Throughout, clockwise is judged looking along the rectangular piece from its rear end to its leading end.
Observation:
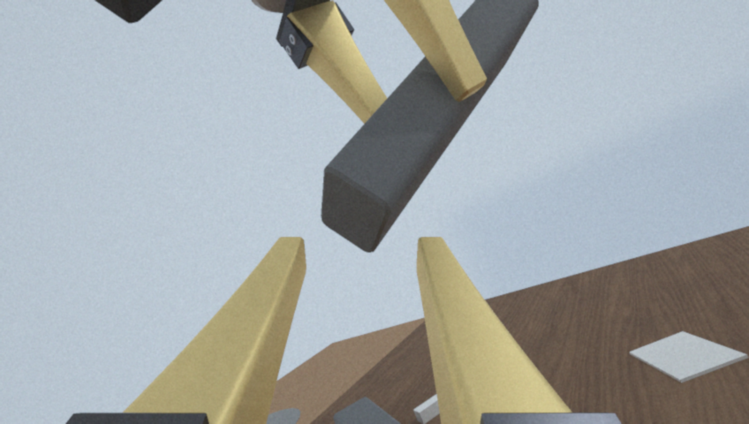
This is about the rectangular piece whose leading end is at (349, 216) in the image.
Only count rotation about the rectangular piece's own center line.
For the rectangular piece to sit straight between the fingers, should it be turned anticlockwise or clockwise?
anticlockwise
